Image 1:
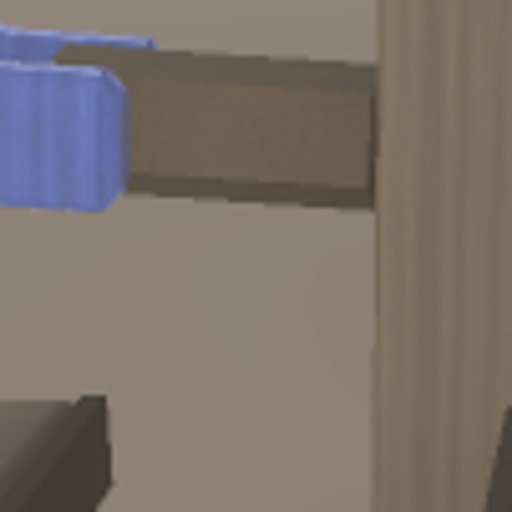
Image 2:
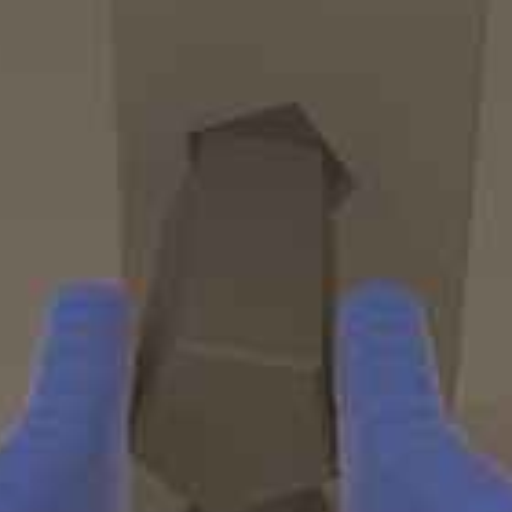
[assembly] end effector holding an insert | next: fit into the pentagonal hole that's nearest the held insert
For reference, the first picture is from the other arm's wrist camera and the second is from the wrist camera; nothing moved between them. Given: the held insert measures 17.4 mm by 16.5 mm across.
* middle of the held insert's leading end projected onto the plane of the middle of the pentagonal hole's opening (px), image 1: [398, 140]
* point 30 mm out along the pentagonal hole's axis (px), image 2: [267, 345]
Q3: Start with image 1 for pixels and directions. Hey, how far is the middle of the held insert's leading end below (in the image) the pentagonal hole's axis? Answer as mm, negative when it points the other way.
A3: +1.4
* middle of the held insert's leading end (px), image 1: [384, 139]
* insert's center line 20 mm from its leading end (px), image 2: [245, 307]
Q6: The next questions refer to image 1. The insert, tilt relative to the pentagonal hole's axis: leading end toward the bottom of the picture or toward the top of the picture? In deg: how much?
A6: 1° down
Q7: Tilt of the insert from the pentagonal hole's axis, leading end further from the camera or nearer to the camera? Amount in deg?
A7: 2° nearer
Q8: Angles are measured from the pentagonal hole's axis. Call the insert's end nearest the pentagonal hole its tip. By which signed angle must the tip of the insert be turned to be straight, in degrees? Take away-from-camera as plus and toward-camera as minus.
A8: +2°
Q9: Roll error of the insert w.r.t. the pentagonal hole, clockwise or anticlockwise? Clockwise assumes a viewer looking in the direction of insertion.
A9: clockwise
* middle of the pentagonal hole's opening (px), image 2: [264, 183]
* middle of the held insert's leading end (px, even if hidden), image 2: [254, 205]
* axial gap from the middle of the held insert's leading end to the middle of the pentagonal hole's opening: 1.7 mm
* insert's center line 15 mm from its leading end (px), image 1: [257, 131]
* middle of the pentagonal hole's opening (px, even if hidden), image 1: [397, 127]
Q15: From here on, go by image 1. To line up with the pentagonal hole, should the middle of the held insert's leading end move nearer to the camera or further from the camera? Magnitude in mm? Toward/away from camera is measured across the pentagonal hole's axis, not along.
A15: 1.3 mm nearer
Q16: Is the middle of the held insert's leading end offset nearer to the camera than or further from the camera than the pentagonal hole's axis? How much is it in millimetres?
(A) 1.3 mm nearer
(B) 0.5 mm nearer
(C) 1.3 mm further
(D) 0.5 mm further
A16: C
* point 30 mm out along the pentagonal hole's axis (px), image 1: [140, 116]
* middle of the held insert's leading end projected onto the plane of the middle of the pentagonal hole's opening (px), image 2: [254, 197]
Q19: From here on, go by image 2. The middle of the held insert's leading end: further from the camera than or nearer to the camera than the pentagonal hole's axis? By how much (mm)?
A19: 1.6 mm further
